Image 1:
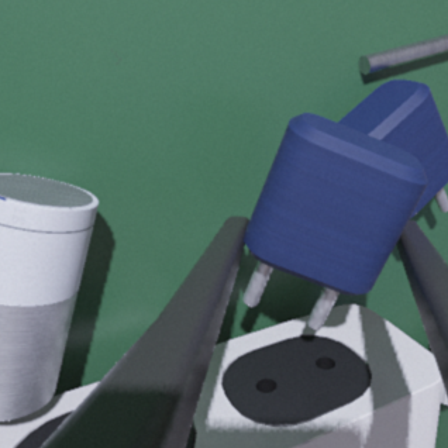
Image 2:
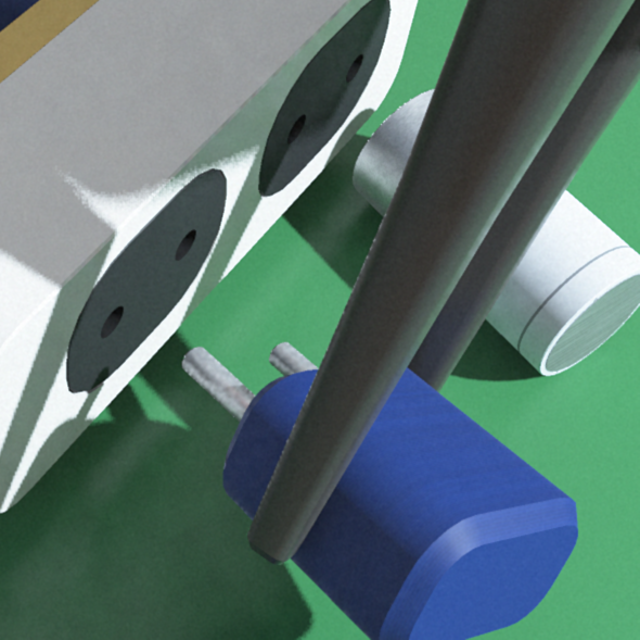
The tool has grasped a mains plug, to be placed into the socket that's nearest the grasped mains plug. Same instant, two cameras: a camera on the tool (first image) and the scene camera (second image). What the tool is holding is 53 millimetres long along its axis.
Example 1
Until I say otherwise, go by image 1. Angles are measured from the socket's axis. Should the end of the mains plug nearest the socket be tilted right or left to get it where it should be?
right
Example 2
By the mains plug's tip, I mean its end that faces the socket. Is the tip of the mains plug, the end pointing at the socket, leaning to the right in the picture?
No
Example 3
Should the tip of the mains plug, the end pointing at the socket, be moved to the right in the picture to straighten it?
Yes
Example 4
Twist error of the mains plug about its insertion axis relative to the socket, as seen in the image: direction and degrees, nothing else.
clockwise 33°
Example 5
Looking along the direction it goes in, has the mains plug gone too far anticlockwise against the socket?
No
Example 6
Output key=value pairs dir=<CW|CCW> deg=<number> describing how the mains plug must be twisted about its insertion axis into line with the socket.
dir=CCW deg=33
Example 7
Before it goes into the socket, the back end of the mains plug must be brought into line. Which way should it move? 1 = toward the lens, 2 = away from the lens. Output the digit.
2
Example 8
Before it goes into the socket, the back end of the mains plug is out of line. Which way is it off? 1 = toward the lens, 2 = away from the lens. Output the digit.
1
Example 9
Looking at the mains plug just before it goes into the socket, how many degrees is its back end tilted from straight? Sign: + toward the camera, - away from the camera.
+3°
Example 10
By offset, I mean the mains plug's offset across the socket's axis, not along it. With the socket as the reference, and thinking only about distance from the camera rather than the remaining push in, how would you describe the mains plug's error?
Further from the camera than the target
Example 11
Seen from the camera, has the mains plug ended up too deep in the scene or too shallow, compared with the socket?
Too deep
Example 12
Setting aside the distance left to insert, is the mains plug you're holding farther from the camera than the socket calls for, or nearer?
Farther
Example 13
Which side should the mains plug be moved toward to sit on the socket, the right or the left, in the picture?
right
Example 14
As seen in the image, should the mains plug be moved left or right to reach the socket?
Right
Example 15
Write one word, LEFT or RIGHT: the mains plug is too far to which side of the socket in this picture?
LEFT
